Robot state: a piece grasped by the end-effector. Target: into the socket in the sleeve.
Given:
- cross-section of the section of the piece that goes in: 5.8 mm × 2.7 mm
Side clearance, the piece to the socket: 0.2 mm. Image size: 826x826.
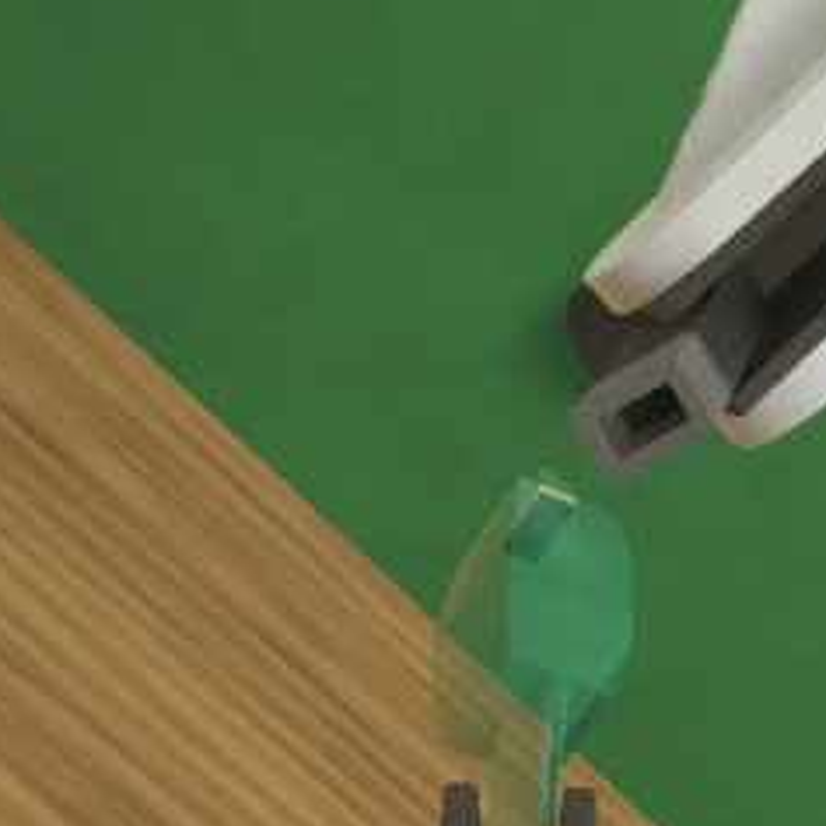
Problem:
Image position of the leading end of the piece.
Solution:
(540, 484)
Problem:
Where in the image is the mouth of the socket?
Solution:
(641, 421)
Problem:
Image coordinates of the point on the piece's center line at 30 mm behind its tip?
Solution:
(523, 804)
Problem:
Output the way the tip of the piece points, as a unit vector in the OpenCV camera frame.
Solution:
[0.05, -0.51, 0.86]
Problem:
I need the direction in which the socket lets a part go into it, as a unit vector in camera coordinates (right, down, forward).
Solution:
[0.25, -0.22, 0.94]
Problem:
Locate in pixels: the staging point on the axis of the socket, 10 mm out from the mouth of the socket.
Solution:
(614, 466)
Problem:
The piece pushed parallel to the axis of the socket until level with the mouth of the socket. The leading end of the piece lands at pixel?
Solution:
(549, 472)
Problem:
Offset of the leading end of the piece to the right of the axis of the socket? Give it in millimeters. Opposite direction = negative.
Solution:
-6.7
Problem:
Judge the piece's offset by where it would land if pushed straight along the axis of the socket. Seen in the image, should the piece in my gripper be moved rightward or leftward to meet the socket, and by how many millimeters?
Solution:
Rightward, 6.7 mm
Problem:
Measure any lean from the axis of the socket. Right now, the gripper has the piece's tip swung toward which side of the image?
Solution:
Left
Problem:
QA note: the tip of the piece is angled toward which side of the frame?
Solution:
Left
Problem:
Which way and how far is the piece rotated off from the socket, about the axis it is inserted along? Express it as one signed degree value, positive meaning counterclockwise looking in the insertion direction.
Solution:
+26°
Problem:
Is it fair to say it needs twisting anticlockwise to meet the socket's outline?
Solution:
No
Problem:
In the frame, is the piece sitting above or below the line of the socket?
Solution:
Below
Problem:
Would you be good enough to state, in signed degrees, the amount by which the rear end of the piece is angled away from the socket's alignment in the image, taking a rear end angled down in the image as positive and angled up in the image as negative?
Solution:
+18°
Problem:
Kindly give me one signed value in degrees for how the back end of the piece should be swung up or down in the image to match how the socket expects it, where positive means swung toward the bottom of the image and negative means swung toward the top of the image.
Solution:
-18°
